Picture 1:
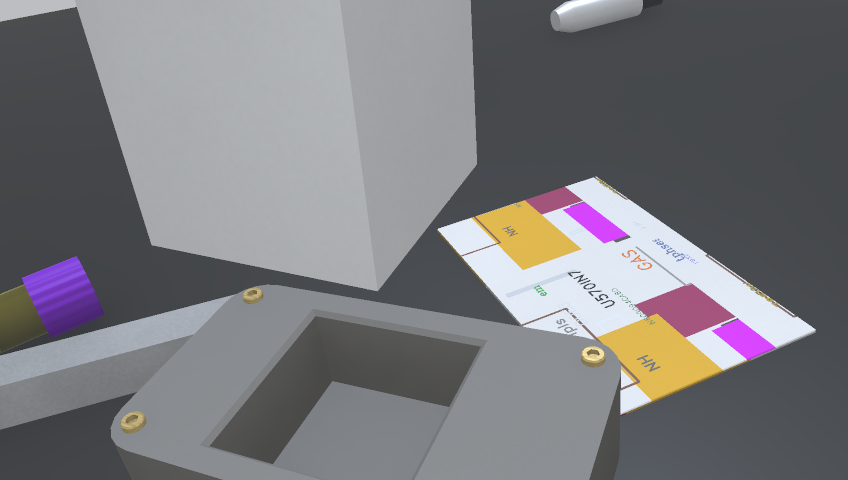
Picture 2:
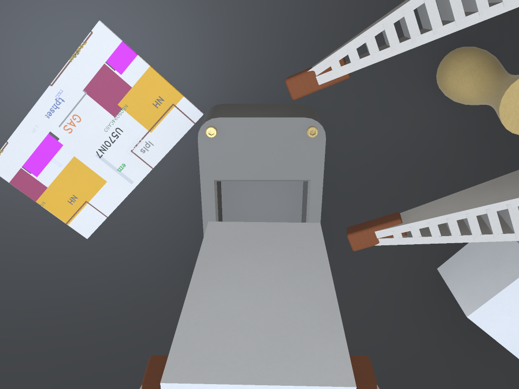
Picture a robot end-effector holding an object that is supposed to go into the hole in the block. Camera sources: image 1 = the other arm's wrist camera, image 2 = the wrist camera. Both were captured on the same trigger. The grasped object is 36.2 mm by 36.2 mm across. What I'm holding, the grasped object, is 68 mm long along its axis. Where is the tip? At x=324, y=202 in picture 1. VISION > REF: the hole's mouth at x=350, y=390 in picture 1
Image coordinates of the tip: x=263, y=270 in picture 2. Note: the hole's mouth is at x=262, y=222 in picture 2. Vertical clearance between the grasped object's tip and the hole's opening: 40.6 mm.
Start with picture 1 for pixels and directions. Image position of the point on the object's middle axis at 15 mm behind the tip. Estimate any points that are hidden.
x=309, y=110
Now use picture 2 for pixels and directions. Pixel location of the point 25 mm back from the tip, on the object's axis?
x=262, y=316
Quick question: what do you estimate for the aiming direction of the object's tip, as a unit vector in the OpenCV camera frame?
[0.03, -0.38, 0.92]
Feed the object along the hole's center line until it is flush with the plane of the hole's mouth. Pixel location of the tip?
x=263, y=214
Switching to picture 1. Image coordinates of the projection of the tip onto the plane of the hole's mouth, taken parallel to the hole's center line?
x=368, y=395
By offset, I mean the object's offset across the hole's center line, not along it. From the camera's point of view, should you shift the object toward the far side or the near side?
The far side
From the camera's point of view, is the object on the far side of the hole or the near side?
The near side
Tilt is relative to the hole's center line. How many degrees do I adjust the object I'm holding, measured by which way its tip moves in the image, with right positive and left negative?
3°
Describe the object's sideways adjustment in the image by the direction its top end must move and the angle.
Left, 3°
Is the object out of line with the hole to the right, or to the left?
right
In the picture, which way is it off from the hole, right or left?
right
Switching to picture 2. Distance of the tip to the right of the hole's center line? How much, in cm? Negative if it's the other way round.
0.04
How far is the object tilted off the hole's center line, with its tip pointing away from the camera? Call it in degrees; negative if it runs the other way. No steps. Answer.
3
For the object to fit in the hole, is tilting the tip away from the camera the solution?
No
